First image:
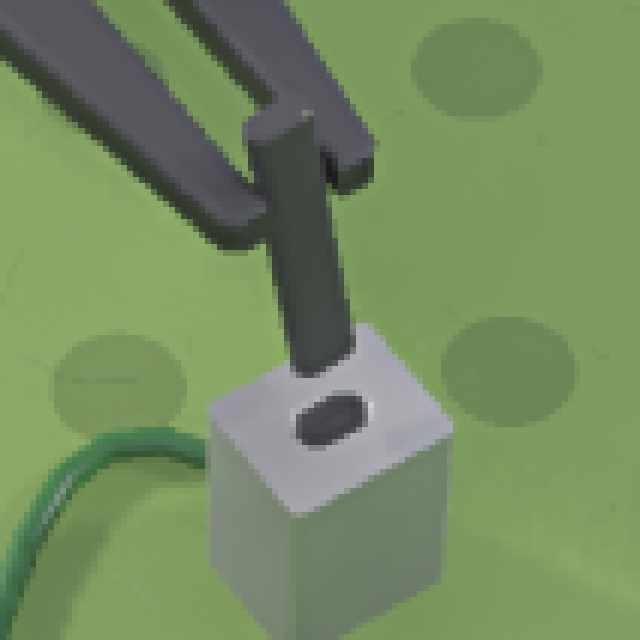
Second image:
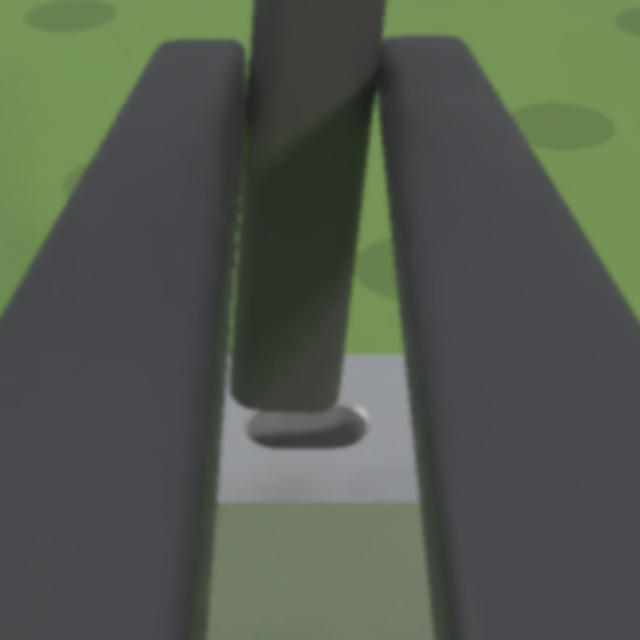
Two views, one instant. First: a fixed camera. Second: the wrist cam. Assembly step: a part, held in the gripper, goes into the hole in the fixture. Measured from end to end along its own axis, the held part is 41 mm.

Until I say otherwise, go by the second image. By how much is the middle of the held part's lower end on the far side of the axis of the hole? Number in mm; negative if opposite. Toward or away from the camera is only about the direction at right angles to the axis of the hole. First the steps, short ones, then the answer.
The second image: lower end at [284, 394], hole at [306, 423]
The first image: lower end at [323, 356], hole at [331, 418]
Let g be the gap along the axis, d the offset away from the second image's camera, and s the offset to the right in the second image
s ≈ -1.8 mm
In the second image it looks 2.3 mm out along the axis: 0.8 g + 0.6 d + 0.01 s = 2.3
In the first image it looks 7.3 mm out along the axis: 0.61 g - 0.63 d - 0.49 s = 7.3
Solving: g = 6.1 mm, d = -4.3 mm
=> -4.3

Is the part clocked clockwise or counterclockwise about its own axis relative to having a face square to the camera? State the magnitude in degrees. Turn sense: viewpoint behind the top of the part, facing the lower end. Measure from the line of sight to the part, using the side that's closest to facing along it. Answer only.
Counterclockwise, 3 degrees

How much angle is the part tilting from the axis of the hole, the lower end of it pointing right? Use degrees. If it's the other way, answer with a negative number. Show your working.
Lower end at [284, 394]
30 mm back along its center line: [312, 81]
If it were straight, that would be at [275, 49]
The difference has a component of 36.6 px right
At about 14.19 px/mm, that's 36.6 / 14.19 = 2.6 mm
Its top leans asin(2.6 / 30) = 5° that way, so its lower end points left
=> -5

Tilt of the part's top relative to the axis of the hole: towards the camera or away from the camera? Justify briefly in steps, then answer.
If it were straight, the part would be seen about 54° from end-on
It's seen about 45° from end-on
Its top leans 54 - 45 = 9° towards the camera, so its lower end points away from the camera
=> Towards

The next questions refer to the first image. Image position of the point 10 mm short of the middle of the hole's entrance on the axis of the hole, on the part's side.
[333, 367]

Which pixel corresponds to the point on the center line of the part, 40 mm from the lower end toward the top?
[276, 119]

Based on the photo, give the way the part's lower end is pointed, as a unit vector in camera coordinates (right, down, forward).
[0.17, 0.54, 0.82]

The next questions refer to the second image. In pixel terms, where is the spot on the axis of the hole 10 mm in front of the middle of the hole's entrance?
[305, 323]

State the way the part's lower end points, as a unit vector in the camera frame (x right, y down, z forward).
[-0.08, 0.83, 0.55]

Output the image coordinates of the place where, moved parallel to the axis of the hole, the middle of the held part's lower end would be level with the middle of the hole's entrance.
[285, 456]

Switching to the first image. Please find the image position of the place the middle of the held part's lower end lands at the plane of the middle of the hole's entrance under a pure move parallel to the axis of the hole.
[322, 388]

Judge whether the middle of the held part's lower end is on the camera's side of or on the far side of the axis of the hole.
Far side

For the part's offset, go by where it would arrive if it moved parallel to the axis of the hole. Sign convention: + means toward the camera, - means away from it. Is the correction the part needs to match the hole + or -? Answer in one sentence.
The correction is +.
